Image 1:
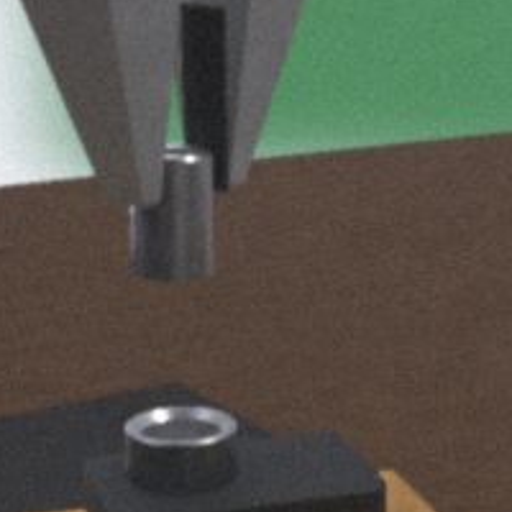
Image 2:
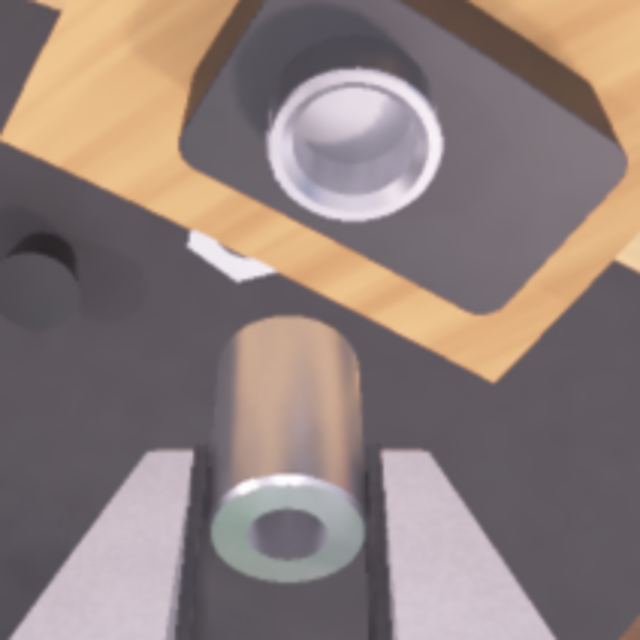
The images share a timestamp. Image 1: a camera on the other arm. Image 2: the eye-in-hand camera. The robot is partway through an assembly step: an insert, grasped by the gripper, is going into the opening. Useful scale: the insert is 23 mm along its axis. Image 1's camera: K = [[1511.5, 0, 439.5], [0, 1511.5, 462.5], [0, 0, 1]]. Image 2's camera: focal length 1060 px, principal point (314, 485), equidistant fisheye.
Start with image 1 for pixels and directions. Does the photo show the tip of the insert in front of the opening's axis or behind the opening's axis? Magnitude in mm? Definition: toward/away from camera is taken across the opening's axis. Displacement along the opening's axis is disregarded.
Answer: In front, 11.4 mm
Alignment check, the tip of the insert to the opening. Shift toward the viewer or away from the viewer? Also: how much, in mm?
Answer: Away, 11.4 mm
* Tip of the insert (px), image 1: (173, 271)
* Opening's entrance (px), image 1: (181, 424)
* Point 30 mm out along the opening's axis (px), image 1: (175, 286)
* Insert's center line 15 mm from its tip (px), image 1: (171, 195)
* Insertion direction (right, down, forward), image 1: [-0.03, 0.93, 0.37]
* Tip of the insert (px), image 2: (287, 371)
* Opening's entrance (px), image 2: (354, 149)
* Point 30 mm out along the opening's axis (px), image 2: (362, 281)
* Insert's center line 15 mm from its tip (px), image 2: (287, 471)
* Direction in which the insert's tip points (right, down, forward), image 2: [-0.02, -0.74, 0.68]
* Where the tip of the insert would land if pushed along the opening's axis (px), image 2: (293, 199)
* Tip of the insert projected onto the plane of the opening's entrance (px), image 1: (180, 443)
